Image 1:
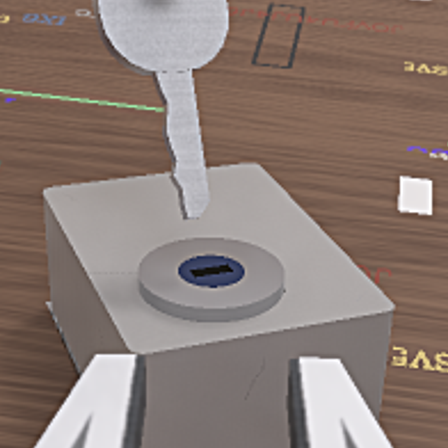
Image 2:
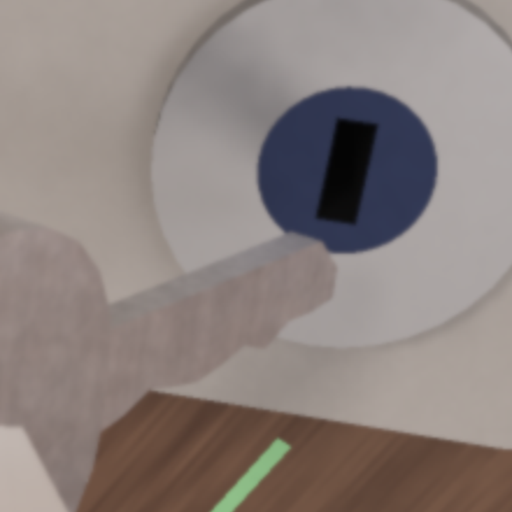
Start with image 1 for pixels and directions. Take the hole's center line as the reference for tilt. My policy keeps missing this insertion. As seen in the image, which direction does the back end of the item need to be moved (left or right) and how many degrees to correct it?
Right, 9 degrees

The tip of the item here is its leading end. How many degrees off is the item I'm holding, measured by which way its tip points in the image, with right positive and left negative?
9°

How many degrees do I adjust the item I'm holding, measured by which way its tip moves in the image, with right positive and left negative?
-9°

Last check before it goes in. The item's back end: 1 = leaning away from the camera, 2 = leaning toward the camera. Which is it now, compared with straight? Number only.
1

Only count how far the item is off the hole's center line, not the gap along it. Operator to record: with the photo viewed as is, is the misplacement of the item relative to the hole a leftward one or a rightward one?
Leftward

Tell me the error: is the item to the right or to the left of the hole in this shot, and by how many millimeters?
To the left, 4 millimeters
